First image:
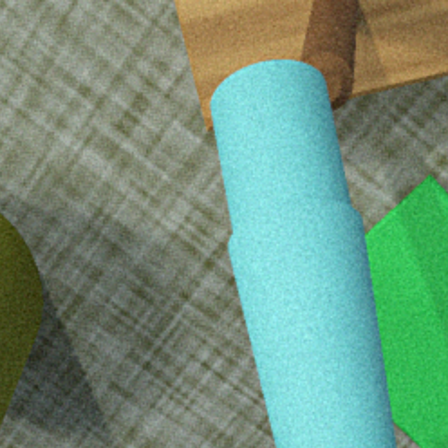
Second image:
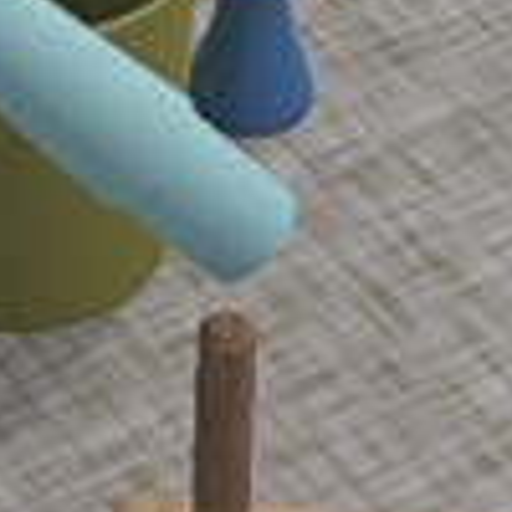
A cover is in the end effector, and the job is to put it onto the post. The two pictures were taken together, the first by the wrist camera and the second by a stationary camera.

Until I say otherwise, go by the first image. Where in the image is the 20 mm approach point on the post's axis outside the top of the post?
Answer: (318, 127)
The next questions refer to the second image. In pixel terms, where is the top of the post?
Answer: (227, 323)
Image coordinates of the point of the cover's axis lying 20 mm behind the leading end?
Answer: (133, 142)
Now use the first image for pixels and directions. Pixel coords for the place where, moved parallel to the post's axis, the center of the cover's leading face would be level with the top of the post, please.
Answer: (272, 78)
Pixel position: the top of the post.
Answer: (324, 85)
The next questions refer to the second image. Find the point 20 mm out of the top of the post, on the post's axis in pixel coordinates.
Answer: (232, 198)
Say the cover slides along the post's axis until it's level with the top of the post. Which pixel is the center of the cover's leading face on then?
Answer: (250, 289)
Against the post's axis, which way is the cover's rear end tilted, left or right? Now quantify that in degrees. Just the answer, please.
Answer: 45 degrees left
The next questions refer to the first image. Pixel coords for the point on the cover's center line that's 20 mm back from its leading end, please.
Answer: (298, 249)
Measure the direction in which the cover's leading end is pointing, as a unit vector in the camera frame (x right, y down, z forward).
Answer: [-0.16, -0.95, 0.27]
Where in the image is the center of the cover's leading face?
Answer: (268, 95)
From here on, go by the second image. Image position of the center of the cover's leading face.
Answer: (253, 236)
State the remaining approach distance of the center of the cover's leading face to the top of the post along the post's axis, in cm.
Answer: 0.87 cm
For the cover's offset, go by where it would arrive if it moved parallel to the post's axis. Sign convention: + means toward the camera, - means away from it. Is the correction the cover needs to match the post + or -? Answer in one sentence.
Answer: The correction is +.
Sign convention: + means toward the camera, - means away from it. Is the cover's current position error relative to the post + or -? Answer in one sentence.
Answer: The error is -.
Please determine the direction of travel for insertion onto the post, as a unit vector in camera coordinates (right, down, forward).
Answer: [-0.02, 0.77, 0.64]
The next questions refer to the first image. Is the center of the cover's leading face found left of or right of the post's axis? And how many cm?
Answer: 0.62 cm left
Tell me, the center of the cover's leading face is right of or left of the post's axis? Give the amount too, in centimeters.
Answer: 0.62 cm left
